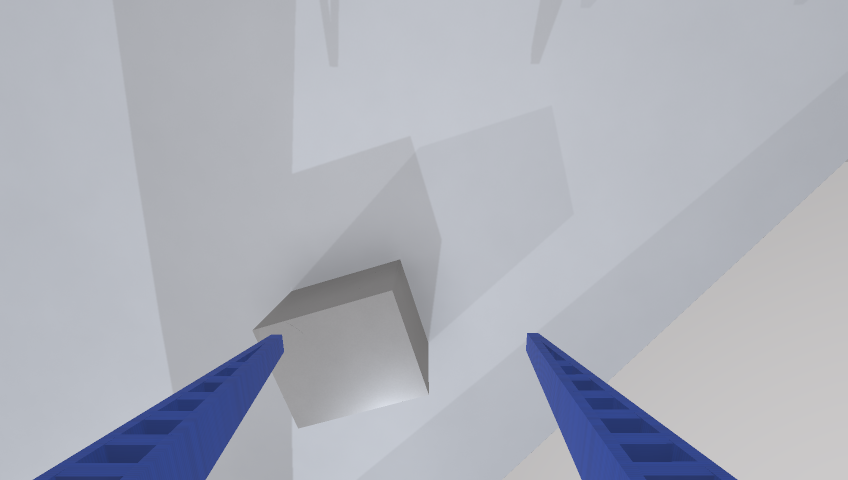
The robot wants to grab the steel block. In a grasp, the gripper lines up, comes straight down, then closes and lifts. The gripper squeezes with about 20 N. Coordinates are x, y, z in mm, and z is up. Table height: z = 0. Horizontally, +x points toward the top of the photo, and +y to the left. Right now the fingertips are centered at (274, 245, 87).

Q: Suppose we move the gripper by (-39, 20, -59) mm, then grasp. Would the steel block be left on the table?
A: Yes.

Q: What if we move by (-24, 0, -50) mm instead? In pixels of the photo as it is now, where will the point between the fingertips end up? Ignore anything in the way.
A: (410, 334)

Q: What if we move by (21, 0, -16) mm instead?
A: (405, 282)

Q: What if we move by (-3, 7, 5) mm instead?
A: (385, 356)

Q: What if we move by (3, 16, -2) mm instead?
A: (366, 333)
